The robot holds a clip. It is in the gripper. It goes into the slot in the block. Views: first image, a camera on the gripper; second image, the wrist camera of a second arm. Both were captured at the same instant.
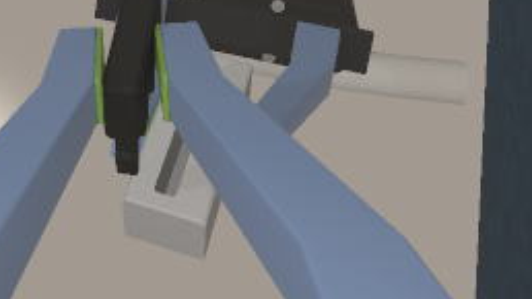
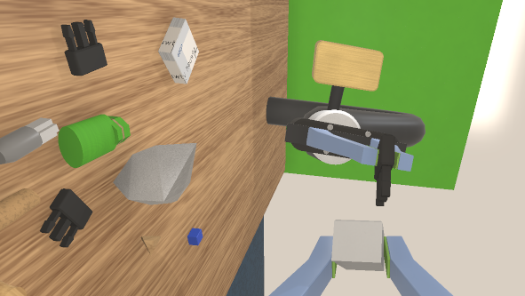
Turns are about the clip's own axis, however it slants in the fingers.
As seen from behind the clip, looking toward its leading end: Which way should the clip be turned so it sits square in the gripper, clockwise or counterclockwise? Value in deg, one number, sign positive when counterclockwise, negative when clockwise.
12
